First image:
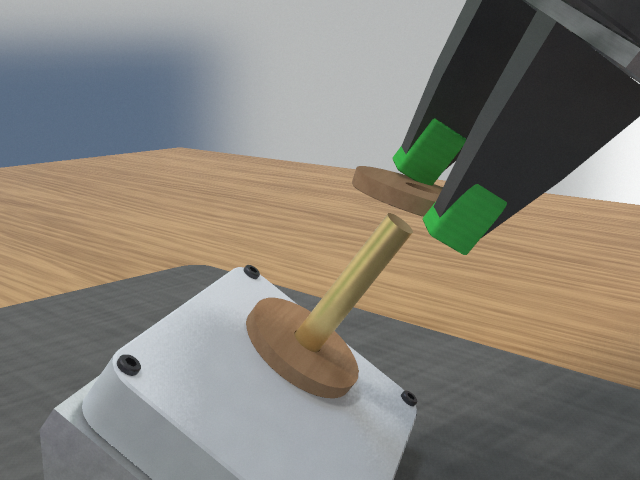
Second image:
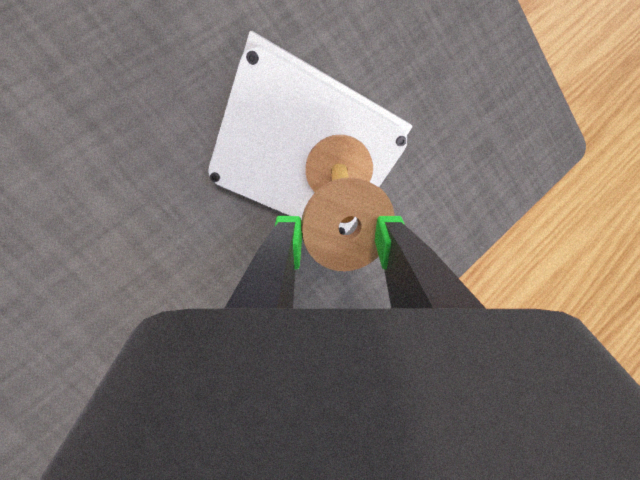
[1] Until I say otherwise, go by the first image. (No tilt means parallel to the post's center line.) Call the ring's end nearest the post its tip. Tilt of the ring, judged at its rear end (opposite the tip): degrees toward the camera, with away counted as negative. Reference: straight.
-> -5°

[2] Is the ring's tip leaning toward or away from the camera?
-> It's leaning toward the camera.

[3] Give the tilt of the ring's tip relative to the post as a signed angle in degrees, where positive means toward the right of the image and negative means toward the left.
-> +19°

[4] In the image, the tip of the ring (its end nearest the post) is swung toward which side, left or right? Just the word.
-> right

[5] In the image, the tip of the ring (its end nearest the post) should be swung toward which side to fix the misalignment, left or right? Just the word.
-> left
